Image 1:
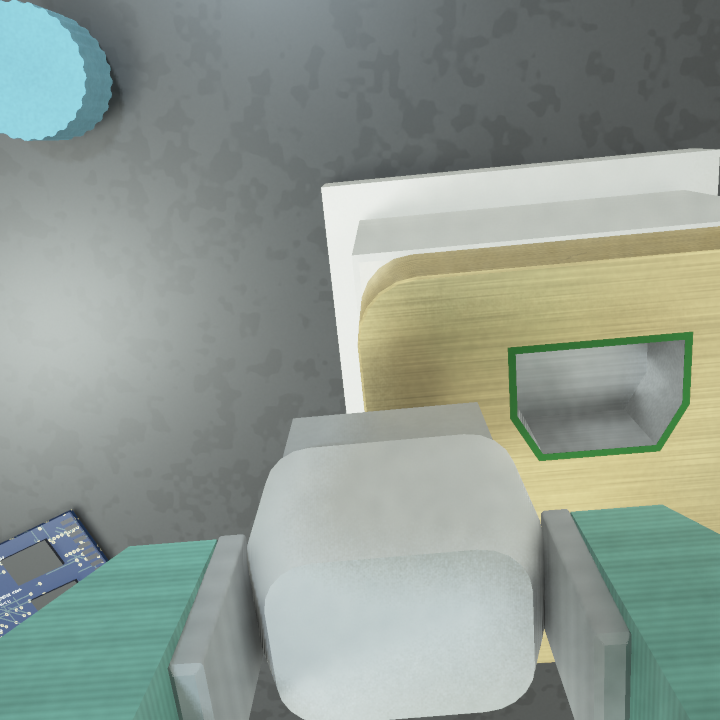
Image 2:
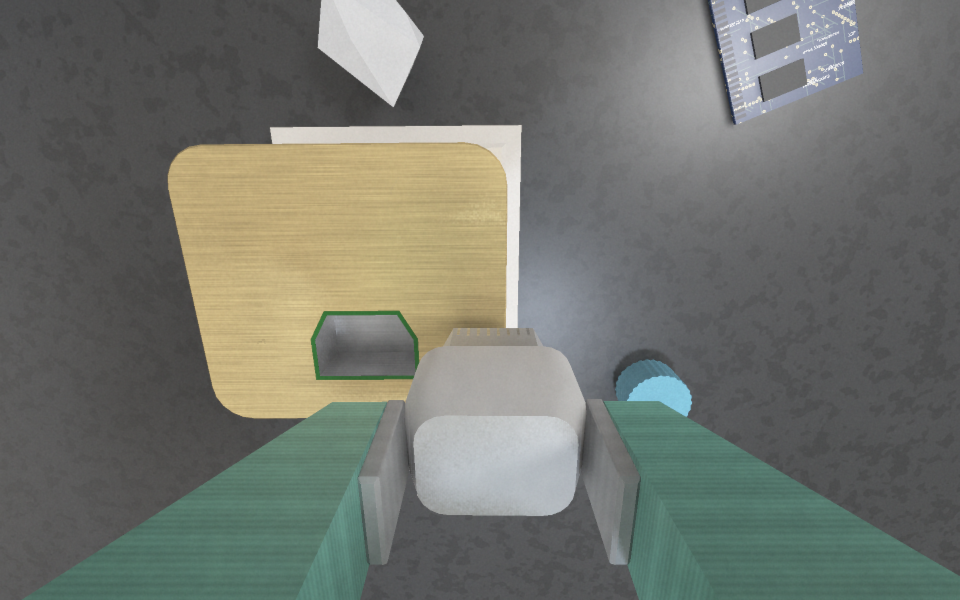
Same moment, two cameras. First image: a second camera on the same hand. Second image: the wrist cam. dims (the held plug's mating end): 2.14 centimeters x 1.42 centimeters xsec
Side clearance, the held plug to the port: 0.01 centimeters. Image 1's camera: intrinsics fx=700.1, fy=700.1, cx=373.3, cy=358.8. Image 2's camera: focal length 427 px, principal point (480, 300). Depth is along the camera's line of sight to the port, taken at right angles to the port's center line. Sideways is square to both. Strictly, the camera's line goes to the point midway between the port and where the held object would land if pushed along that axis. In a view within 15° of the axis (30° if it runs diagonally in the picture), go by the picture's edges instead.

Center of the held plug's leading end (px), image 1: (390, 464)
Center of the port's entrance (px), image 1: (599, 399)
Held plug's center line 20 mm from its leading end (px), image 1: (396, 562)
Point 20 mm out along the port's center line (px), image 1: (657, 468)
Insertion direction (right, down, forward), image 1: [0.01, -0.31, 0.95]
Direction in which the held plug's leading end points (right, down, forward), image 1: [-0.01, -0.30, 0.95]
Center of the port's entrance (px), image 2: (364, 346)
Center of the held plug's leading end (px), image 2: (493, 361)
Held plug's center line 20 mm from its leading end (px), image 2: (494, 420)
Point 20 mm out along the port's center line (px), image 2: (335, 392)
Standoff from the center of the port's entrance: 11.1 mm
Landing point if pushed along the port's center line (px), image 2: (492, 339)
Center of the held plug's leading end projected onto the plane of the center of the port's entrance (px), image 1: (388, 427)

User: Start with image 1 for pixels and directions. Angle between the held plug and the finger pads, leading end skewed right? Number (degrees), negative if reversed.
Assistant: -1

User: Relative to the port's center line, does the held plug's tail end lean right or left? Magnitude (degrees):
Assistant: Right, 1°

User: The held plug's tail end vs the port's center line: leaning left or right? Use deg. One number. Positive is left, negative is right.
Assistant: -1

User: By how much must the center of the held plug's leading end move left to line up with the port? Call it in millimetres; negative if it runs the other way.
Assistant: -27.1

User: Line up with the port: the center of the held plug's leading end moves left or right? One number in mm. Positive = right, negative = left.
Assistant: 27.1

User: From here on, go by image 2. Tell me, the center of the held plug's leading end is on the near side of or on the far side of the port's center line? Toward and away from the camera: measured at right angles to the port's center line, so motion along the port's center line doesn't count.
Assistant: Near side

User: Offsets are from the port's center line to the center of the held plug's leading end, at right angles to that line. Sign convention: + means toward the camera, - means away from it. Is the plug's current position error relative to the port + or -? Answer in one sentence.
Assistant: The error is +.
